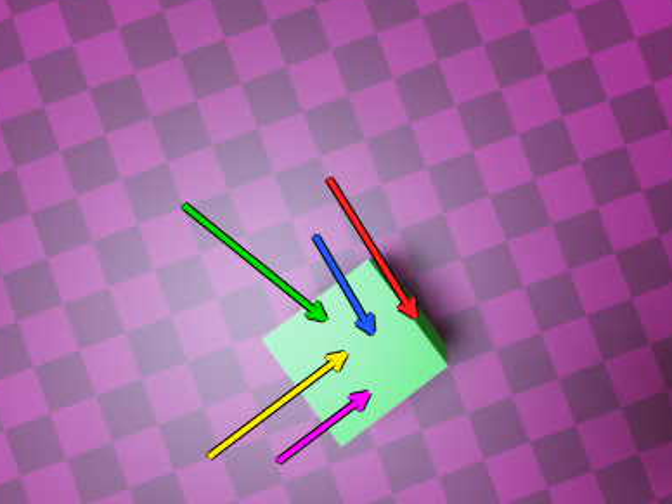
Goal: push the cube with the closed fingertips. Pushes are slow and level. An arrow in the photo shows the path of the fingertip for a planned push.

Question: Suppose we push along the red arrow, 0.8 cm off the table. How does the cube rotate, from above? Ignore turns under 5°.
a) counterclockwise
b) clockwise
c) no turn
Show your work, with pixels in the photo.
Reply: The push goes from (329, 180) to (414, 315).
In the photo, it goes mostly down.
The center of mass is at (361, 343). Projected to the push's height, it's at (365, 338).
The push's line passes right of the center of mass.
Pushing down, right of the center of mass, turns it clockwise.
Answer: b
